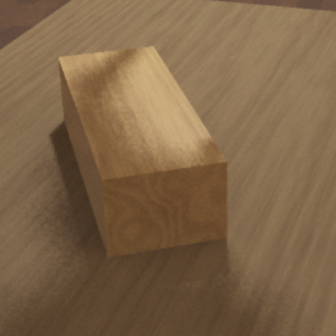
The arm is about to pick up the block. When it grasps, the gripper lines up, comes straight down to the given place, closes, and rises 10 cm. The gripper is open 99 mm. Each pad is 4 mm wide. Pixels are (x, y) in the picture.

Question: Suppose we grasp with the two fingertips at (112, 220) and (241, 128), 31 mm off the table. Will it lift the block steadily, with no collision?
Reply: No.
